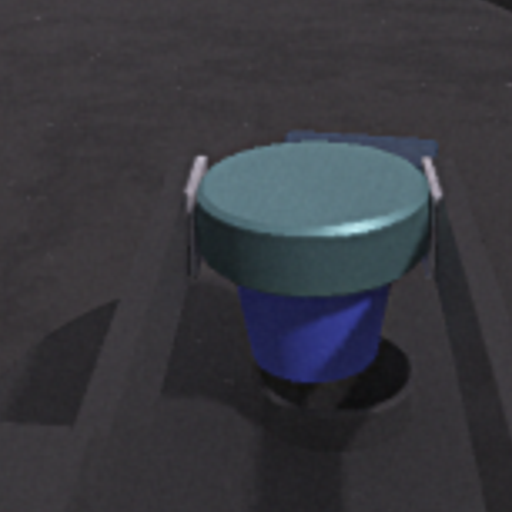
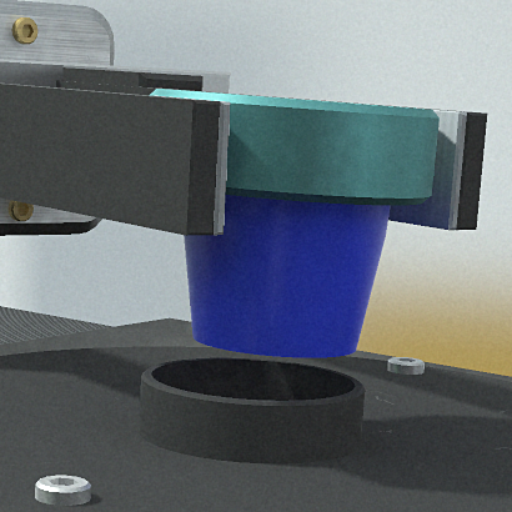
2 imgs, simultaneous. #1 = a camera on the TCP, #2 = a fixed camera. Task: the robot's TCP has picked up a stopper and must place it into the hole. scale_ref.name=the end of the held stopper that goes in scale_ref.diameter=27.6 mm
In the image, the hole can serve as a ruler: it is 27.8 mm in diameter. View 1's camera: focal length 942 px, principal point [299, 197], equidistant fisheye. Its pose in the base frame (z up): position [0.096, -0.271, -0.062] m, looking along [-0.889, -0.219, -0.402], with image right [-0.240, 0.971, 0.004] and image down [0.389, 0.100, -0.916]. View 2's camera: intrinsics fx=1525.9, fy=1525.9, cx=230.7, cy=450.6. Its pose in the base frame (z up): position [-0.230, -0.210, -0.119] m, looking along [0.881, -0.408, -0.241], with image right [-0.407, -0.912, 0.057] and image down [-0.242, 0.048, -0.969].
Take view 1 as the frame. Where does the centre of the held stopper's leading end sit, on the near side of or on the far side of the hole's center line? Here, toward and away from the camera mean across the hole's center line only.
Near side
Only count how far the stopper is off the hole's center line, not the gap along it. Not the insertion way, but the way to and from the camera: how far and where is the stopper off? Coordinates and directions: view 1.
1 mm too close to the camera
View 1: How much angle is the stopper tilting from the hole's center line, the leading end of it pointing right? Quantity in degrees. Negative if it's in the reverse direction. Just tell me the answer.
+1
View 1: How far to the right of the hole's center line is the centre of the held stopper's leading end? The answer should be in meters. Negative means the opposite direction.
-0.004
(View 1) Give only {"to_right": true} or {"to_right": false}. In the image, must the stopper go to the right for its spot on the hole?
{"to_right": true}
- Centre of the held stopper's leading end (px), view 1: [314, 346]
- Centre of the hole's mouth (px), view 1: [335, 366]
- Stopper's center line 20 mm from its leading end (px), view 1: [313, 248]
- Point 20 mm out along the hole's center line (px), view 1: [337, 271]
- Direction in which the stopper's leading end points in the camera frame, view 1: [0.02, 0.92, 0.40]
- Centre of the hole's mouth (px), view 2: [253, 378]
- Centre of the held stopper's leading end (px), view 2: [274, 342]
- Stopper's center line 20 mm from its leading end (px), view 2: [286, 196]
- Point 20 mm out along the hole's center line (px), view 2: [262, 231]
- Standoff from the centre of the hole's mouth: 0.005 m
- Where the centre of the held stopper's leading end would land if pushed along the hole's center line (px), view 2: [272, 375]
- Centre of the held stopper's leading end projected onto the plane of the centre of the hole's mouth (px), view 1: [314, 368]
